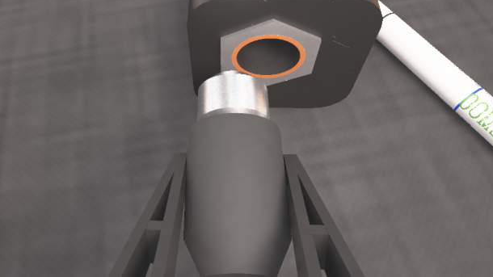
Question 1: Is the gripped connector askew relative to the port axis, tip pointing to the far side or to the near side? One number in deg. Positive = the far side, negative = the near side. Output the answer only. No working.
0

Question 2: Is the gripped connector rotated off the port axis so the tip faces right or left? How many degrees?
left, 1°

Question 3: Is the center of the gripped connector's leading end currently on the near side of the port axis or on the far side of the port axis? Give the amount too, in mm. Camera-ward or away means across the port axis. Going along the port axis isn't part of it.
near side, 5.1 mm

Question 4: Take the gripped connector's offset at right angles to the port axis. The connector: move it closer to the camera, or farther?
Farther

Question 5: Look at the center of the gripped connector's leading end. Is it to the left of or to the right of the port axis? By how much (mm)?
left, 9.7 mm
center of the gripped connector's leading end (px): (232, 84)
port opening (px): (268, 57)
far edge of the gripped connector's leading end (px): (233, 96)
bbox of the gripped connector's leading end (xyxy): [208, 70, 256, 96]
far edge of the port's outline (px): (267, 75)
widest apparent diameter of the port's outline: 64 px
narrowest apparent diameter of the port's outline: 37 px
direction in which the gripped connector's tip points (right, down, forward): [0.02, -0.80, 0.60]

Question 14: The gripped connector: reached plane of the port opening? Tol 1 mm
no
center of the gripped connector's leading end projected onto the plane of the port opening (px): (232, 48)
